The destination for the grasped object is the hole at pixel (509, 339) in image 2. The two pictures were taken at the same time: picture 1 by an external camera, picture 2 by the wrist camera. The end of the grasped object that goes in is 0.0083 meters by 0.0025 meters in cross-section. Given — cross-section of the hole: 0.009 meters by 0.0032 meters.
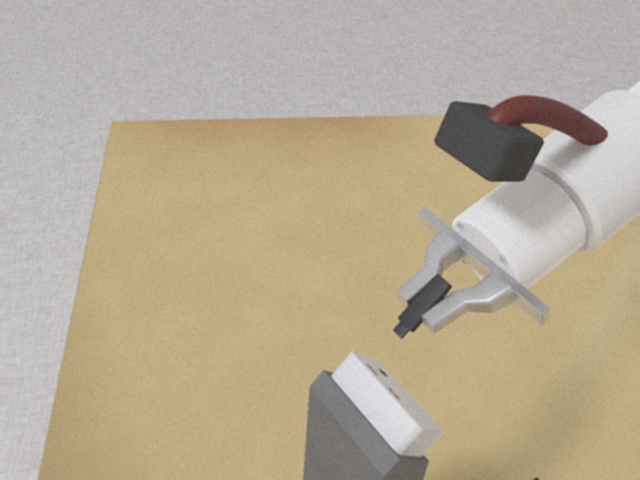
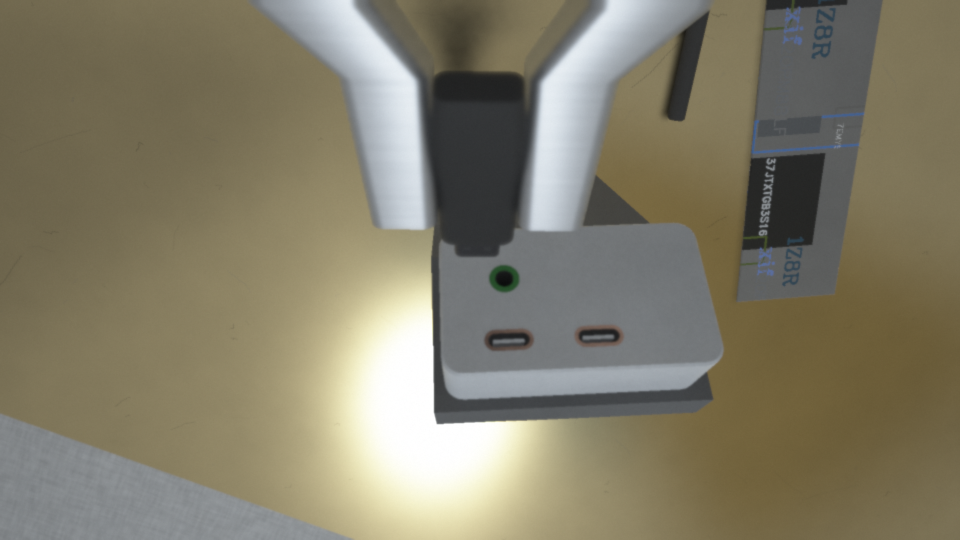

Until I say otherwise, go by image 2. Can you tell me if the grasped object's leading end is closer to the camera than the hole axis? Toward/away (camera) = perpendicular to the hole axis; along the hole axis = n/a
no

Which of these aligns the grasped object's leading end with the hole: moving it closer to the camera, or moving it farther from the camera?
closer

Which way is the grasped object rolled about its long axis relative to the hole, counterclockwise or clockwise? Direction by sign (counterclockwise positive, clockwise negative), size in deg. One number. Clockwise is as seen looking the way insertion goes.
-3.3

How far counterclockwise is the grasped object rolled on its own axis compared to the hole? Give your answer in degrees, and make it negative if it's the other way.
-3.3

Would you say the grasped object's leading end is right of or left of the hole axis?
left

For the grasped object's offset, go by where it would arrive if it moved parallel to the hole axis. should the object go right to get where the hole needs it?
yes
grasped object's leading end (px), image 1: (397, 334)
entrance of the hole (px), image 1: (371, 369)
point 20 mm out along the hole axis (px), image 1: (395, 342)
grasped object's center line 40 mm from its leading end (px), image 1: (443, 282)
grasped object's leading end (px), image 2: (477, 251)
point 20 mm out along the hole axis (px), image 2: (515, 301)
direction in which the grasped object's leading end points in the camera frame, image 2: [-0.01, 0.46, 0.89]
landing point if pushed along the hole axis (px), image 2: (476, 301)
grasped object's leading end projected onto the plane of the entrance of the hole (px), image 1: (371, 363)
